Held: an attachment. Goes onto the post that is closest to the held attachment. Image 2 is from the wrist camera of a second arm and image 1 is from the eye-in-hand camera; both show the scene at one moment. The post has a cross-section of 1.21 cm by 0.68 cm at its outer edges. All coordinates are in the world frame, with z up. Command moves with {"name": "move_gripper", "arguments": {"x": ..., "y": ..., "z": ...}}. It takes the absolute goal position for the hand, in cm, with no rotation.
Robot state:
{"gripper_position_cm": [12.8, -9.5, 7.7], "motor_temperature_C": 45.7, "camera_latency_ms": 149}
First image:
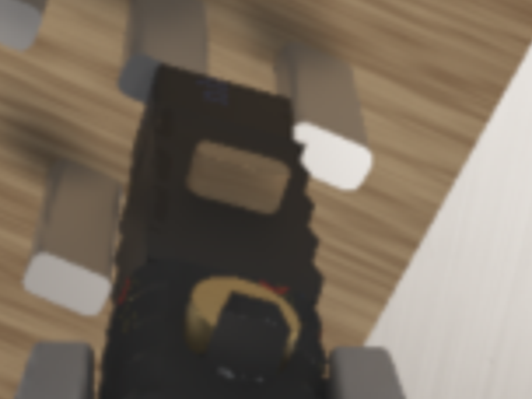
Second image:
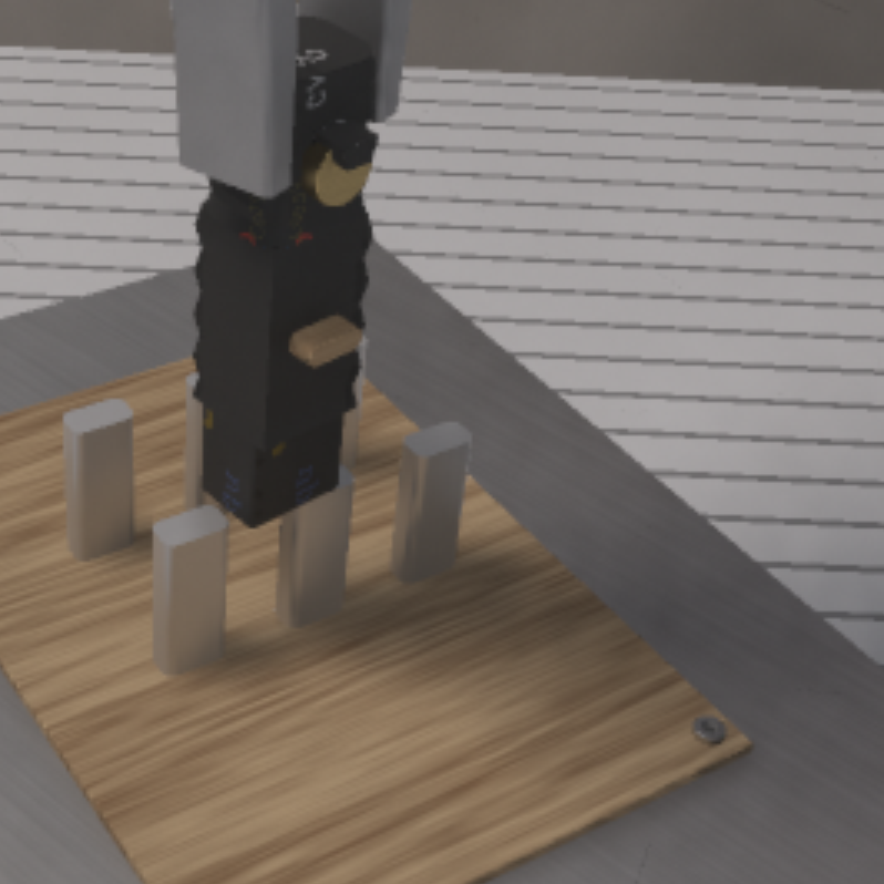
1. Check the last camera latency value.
149 ms
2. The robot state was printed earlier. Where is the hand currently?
[12.8, -9.5, 7.7]
